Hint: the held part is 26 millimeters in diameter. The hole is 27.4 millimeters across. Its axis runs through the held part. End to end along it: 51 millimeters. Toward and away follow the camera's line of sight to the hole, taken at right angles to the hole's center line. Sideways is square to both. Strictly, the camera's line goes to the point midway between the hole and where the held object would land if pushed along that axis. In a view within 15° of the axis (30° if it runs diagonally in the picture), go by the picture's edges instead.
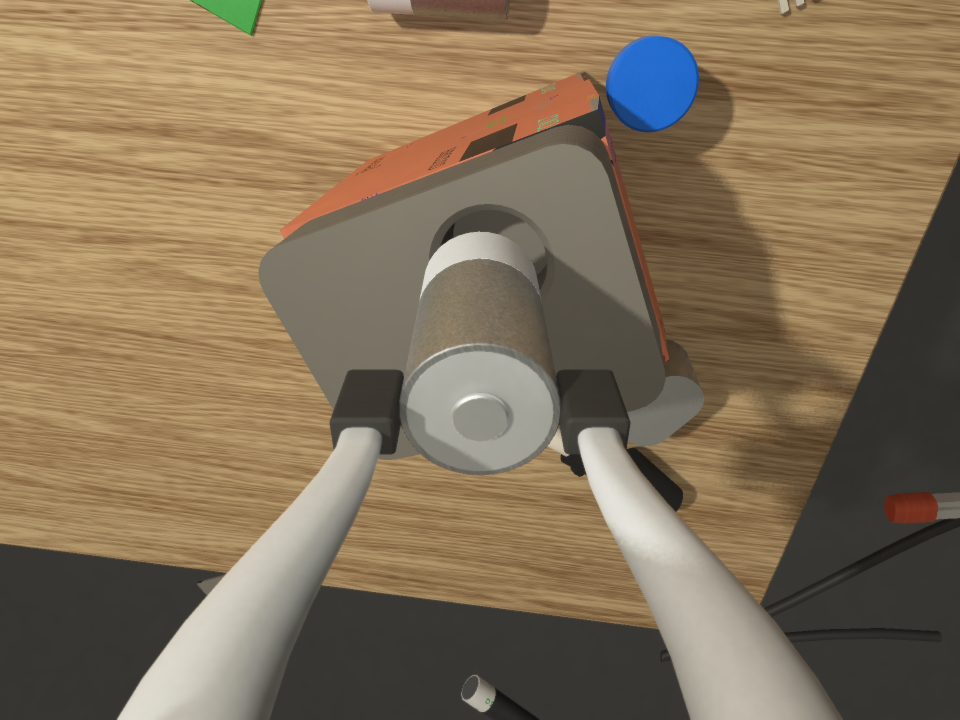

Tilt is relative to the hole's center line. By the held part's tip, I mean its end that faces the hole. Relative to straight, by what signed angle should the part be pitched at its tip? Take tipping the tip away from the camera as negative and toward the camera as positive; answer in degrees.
+4°
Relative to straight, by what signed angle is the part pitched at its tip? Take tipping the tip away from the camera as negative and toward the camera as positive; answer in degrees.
-4°
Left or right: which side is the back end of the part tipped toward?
Right
